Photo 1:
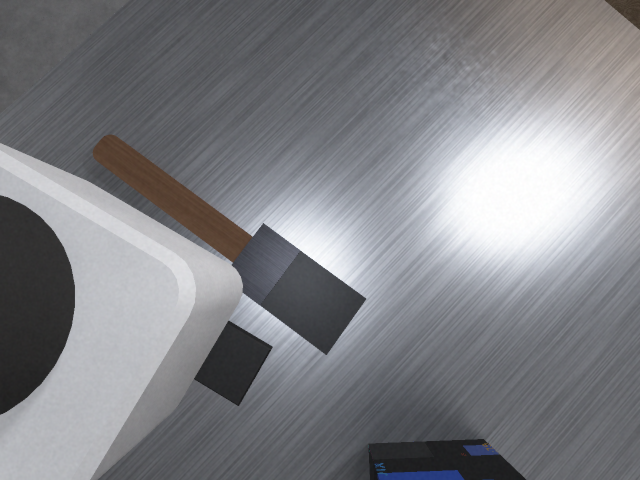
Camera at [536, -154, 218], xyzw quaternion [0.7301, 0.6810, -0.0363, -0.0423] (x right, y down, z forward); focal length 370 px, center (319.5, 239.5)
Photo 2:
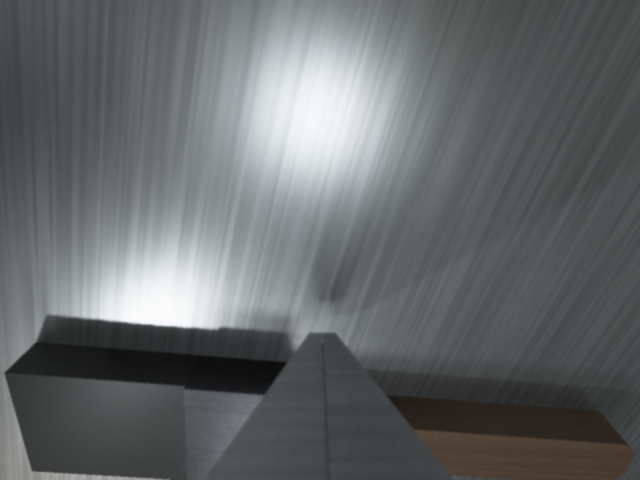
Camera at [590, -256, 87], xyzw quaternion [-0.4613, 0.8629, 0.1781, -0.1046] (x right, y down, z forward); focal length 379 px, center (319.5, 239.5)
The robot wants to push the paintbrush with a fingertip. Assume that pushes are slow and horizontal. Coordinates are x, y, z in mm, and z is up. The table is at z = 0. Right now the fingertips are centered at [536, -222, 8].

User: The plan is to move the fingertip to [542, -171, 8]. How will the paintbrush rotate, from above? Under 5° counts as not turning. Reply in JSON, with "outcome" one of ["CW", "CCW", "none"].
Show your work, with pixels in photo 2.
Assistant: The push goes from [321, 342] to [156, 409].
In photo 2, it goes mostly left.
The center of mass is at [290, 426]. Projected to the push's height, it's at [290, 431].
The push's line passes above the center of mass.
Pushing left, above the center of mass, turns it counterclockwise.
Answer: {"outcome": "CCW"}
